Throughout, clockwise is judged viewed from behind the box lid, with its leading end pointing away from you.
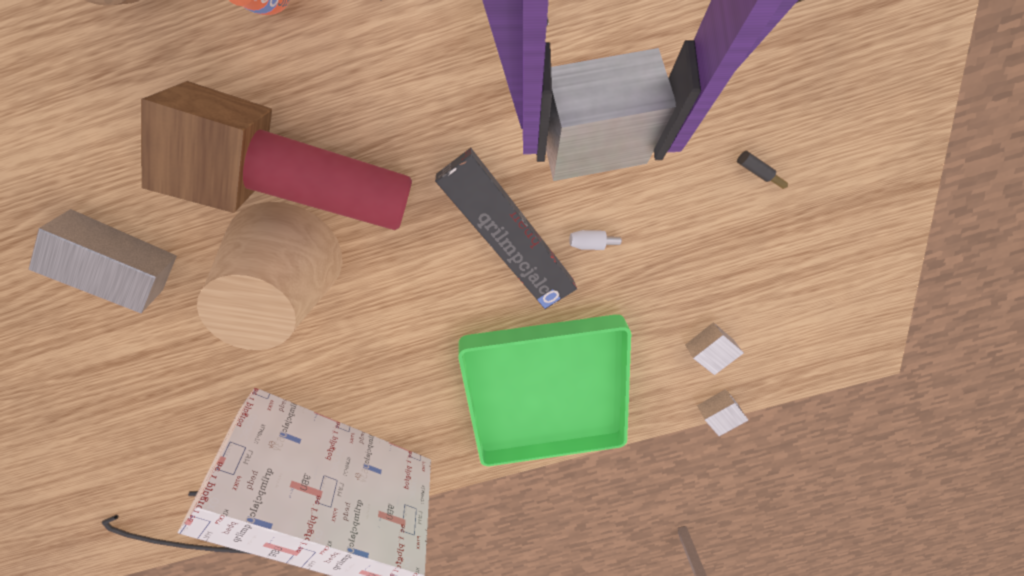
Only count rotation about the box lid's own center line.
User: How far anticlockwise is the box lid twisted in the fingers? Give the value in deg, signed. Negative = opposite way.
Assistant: 11
